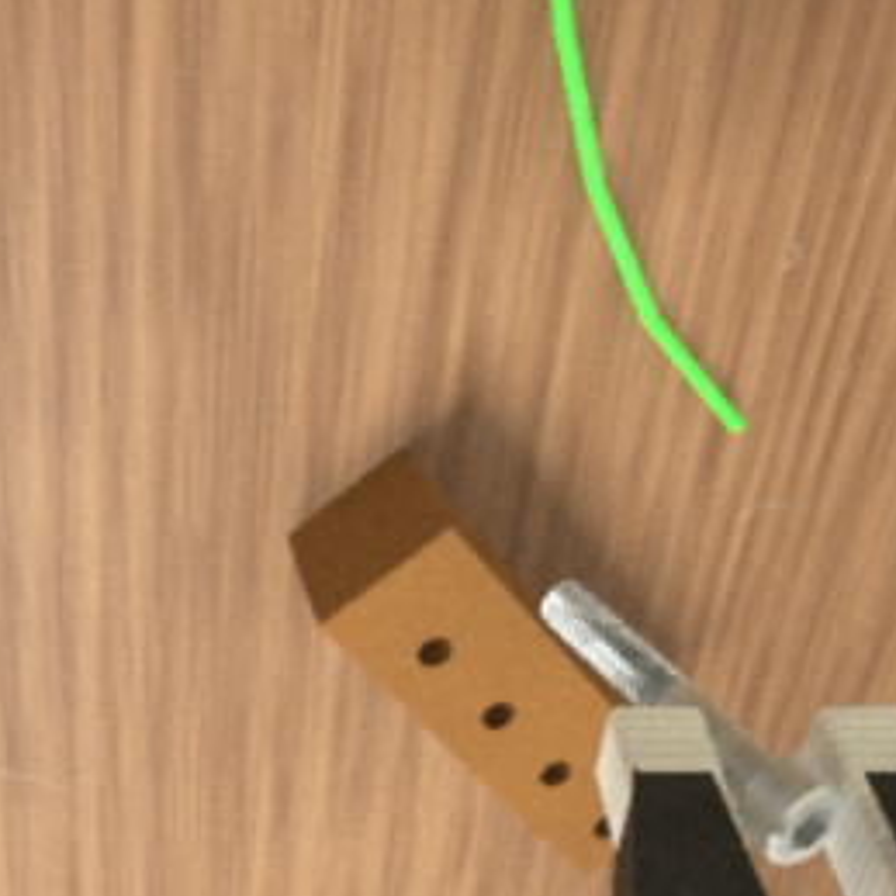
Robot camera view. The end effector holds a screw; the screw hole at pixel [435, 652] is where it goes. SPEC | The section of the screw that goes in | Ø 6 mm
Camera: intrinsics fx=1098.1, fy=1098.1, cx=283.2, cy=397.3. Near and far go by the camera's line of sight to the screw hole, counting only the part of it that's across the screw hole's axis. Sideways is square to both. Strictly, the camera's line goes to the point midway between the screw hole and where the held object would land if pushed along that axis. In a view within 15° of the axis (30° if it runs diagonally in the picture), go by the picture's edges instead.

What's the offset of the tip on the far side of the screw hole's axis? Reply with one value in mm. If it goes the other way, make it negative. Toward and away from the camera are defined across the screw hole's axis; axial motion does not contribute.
-36.0
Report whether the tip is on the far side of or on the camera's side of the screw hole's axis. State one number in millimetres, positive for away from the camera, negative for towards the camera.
-36.0
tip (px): (561, 600)
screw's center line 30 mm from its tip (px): (750, 773)
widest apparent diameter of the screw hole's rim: 37 px
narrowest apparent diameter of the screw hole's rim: 28 px
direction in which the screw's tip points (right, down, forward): [-0.41, -0.41, 0.82]
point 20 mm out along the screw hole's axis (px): (476, 737)
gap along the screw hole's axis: 40.1 mm
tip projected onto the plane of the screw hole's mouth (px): (451, 440)
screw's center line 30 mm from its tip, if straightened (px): (691, 790)
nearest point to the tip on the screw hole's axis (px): (527, 842)
